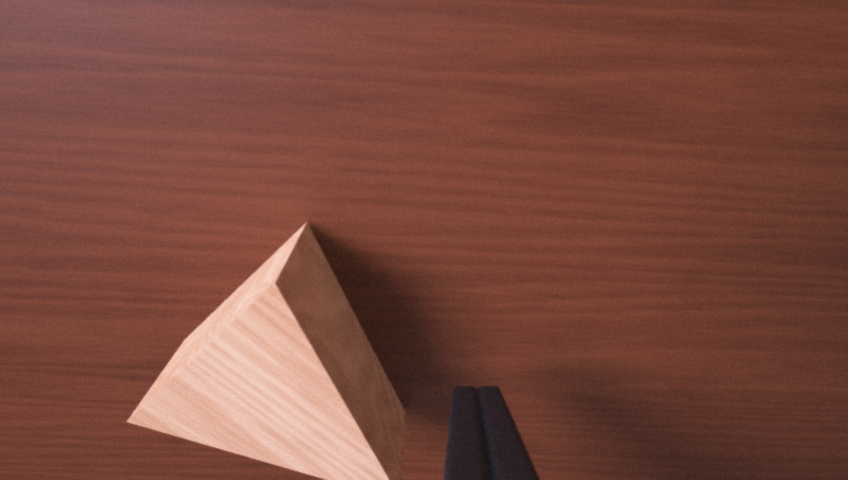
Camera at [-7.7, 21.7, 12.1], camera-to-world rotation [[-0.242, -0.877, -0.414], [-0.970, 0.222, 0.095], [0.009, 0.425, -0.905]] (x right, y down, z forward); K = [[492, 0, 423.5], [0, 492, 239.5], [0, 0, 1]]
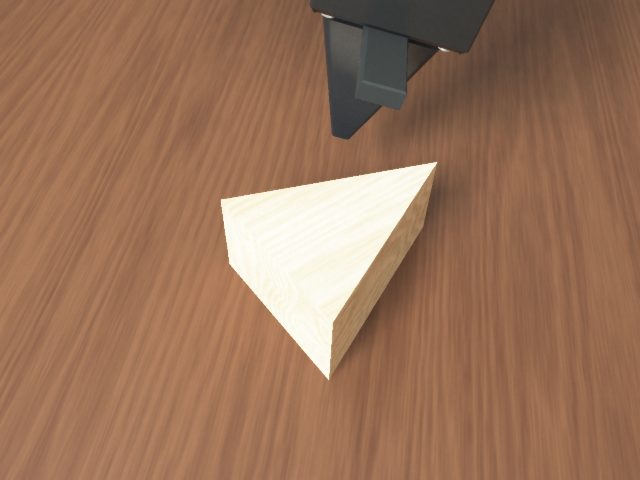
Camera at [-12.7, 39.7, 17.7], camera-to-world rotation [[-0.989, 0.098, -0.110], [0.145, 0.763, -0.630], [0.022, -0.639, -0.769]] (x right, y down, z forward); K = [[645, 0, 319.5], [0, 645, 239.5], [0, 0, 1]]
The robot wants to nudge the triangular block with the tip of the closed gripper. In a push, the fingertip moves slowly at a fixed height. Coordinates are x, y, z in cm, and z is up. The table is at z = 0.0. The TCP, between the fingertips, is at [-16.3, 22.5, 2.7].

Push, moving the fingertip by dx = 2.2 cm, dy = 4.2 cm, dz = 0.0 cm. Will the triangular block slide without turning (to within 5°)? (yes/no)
no

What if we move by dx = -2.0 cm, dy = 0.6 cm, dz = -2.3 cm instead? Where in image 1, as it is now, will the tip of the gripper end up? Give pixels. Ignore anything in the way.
[461, 391]

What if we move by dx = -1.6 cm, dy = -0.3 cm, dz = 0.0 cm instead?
[500, 436]

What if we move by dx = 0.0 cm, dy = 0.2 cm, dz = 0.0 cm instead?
[468, 393]
